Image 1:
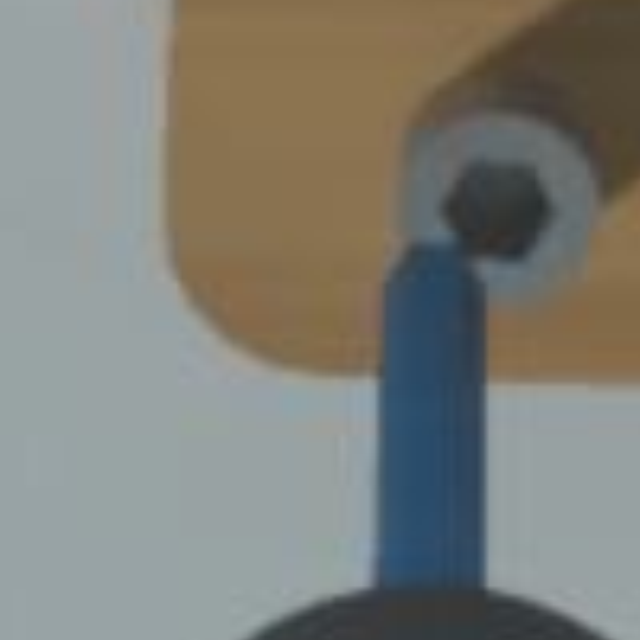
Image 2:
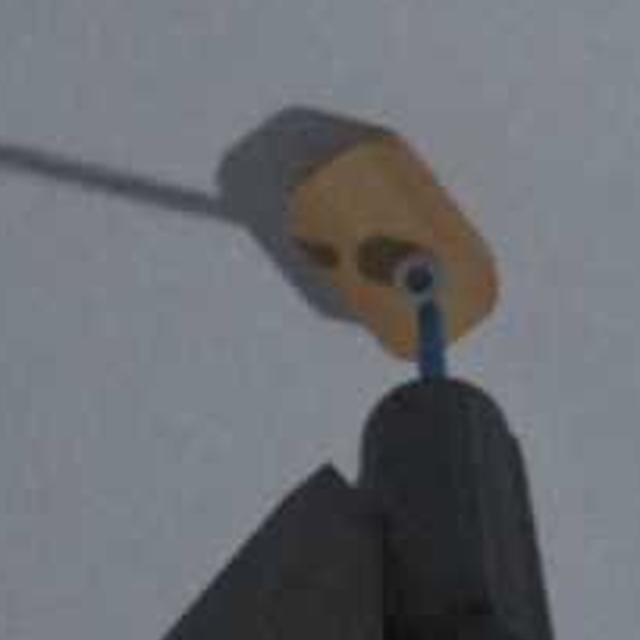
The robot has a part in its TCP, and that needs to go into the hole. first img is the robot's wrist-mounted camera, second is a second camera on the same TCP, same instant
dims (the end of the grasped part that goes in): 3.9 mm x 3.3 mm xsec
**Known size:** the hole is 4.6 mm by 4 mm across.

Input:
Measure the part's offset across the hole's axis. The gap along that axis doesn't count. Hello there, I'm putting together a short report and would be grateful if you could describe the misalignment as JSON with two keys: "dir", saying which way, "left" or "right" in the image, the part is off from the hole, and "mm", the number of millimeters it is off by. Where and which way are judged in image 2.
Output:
{"dir": "right", "mm": 2}
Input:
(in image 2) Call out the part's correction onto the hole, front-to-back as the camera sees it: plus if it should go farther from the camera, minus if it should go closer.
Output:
-2 mm
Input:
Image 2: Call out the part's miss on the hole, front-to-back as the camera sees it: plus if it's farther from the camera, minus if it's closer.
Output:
+2 mm
